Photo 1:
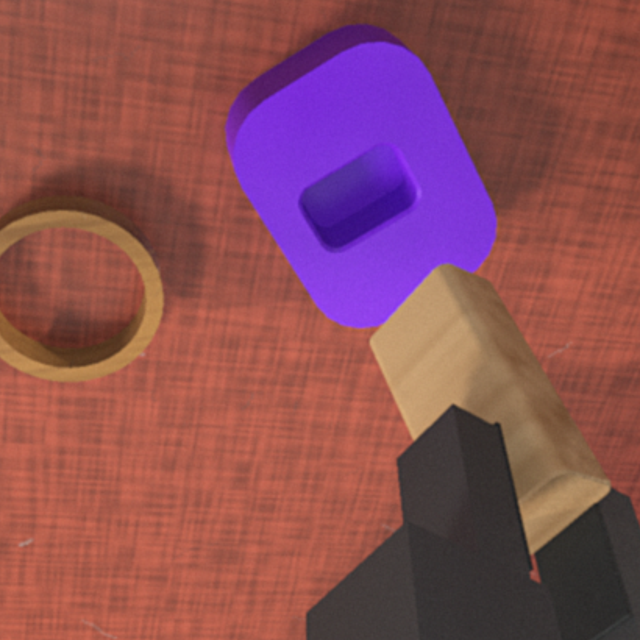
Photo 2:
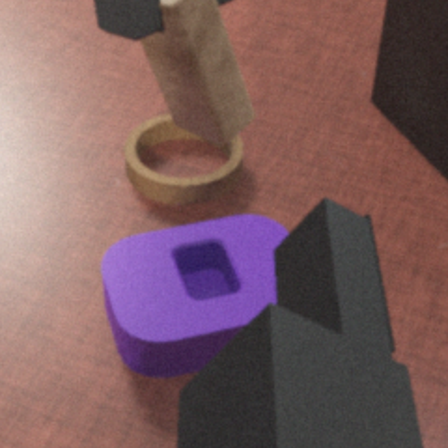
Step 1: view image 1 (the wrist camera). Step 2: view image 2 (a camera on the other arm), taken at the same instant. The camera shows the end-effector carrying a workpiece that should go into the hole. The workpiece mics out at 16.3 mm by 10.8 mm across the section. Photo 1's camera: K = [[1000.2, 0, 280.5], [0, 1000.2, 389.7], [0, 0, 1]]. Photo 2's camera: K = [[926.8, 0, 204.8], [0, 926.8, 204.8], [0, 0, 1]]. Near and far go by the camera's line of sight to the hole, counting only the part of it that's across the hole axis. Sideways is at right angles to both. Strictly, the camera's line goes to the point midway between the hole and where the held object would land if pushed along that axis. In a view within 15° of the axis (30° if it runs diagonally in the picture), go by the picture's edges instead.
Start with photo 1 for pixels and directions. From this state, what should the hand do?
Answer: Swing the workpiece's tail end 18 deg toward the viewer, pivoting on its tip. Turn it 28 deg clockwise, as seen from its tail end. Shift the workpiece 0.9 mm away from the viewer. Then push it straight in.
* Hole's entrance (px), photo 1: (360, 199)
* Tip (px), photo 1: (429, 312)
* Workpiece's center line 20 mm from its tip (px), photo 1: (487, 424)
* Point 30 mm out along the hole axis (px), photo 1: (403, 274)
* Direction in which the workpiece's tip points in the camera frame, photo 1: [-0.26, -0.73, 0.63]
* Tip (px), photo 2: (214, 120)
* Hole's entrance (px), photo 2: (206, 268)
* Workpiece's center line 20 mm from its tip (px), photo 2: (185, 44)
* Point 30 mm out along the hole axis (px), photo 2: (208, 171)
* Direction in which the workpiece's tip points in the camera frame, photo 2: [0.29, 0.68, 0.67]
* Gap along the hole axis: 44.0 mm
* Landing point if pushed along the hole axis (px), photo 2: (210, 268)
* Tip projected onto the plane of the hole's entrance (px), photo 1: (360, 193)
